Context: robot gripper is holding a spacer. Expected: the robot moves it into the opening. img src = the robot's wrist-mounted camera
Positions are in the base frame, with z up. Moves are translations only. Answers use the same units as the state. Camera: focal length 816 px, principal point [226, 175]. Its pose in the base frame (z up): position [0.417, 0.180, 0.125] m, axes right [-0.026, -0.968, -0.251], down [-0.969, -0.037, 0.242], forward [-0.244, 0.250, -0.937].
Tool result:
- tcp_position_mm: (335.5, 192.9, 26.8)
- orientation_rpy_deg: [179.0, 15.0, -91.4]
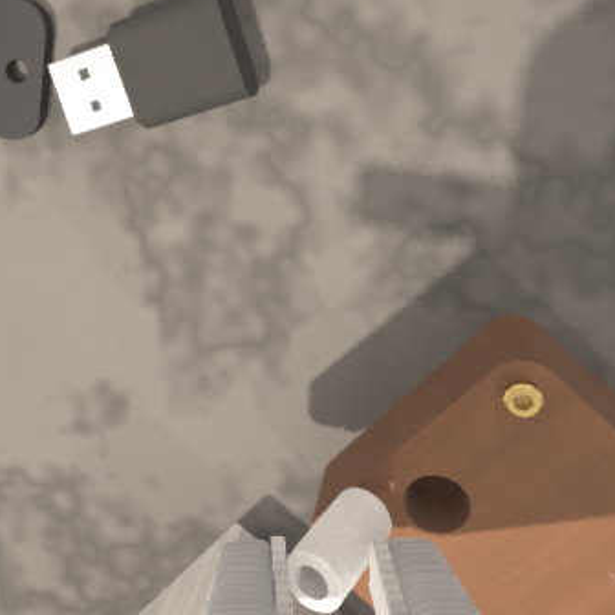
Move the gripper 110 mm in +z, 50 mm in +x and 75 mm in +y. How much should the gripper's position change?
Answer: (50.0, 75.0, 110.0)
